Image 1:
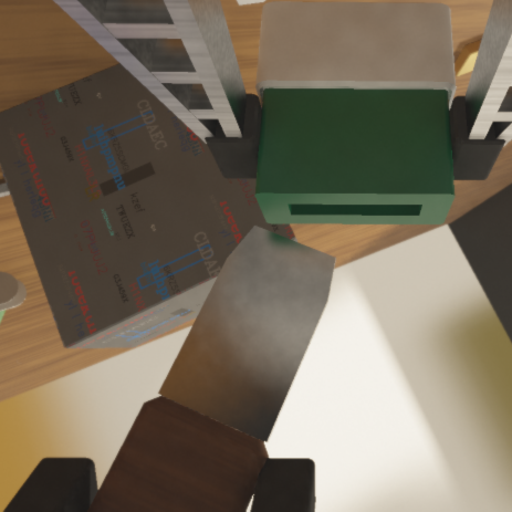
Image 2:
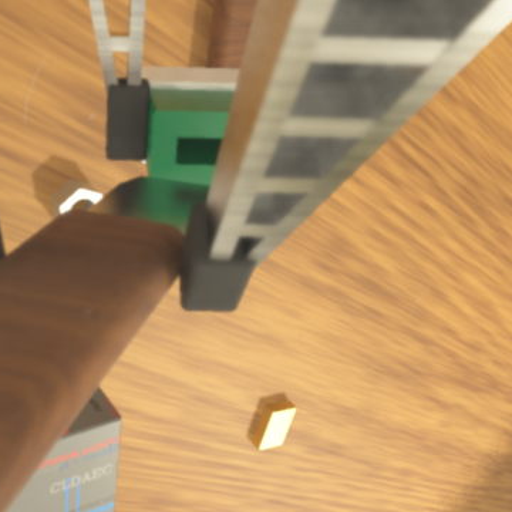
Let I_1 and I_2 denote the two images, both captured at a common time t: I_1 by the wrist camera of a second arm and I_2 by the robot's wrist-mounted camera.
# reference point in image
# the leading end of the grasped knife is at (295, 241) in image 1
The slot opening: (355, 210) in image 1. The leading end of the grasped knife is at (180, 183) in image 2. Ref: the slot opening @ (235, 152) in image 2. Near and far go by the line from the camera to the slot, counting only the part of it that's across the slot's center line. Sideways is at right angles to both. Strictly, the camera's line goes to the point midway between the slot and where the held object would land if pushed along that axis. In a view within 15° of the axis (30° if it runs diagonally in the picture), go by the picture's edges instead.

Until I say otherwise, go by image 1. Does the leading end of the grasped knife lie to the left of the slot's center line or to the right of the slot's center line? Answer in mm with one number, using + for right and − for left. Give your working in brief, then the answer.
Tip at (295, 241), slot at (355, 210)
Gap along the axis ≈ 4.6 mm
Pushed straight in, it lands at (296, 219)
Its miss has a component of 58.6 px left
Scale that way ≈ 5.24 px/mm
Offset = 58.6 / 5.24 = 11.2 mm
Answer: -11.2
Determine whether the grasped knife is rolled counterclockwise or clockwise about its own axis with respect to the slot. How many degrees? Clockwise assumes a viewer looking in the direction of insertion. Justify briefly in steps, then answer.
Across its tip, its midline runs from (255, 226) to (336, 258)
Matched to the slot, that would run from (255, 226) to (336, 258)
So it's rolled about 0°
Answer: 0 degrees
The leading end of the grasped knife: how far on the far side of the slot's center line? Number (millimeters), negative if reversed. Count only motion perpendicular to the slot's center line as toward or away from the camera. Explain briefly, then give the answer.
Image 1: tip at (295, 241), slot at (355, 210)
Image 2: tip at (180, 183), slot at (235, 152)
Let g be the gap along the axis, d the offset away from image 1's camera, and s the offset to the right in image 1
s ≈ -11.2 mm
In image 1 it looks 6.2 mm out along the axis: 0.94 g + 0.35 d + 0.02 s = 6.2
In image 2 it looks -0.3 mm out along the axis: 0.32 g + 0.75 d + 0.57 s = -0.3
Solving: g = 4.5 mm, d = 6.2 mm
Answer: 6.2
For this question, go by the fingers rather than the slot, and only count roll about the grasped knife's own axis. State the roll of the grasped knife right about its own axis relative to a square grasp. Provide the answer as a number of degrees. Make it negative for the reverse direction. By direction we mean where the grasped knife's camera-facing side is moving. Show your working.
Across its tip, its midline runs from (255, 226) to (336, 258)
Square in the fingers, that would run from (255, 226) to (335, 258)
So it's rolled about 0°
Answer: 0
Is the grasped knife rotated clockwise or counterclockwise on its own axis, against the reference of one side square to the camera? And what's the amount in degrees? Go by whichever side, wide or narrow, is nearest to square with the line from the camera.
12 degrees counterclockwise
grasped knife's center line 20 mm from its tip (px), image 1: (248, 340)
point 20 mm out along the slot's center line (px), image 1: (354, 318)
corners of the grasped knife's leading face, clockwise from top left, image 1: (254, 225), (335, 257), (336, 258), (255, 226)
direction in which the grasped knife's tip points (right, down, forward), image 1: [0.37, -0.85, 0.38]
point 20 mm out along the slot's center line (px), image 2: (252, 183)
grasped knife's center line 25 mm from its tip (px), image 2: (140, 222)
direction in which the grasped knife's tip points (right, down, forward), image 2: [0.35, -0.43, 0.83]
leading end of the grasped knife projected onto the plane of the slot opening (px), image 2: (178, 176)
